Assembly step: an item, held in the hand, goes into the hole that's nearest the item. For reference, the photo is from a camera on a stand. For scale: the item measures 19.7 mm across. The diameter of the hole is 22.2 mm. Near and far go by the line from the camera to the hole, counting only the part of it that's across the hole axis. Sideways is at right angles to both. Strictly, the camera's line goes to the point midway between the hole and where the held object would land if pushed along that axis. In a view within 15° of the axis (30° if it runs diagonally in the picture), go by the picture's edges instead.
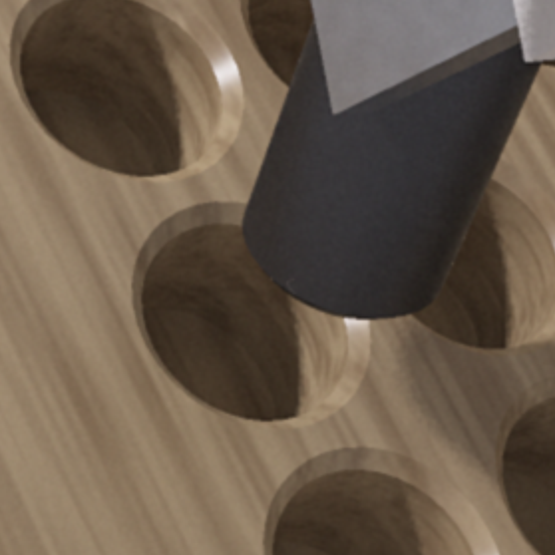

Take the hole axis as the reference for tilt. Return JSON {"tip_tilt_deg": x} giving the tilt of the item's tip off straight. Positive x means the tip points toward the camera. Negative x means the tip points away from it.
{"tip_tilt_deg": 12.6}
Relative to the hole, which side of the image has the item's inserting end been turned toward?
Right
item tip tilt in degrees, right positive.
15.3
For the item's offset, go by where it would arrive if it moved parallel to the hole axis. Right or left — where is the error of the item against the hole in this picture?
Right
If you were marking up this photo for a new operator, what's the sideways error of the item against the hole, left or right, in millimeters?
Right, 3.1 mm
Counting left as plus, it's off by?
-3.1 mm
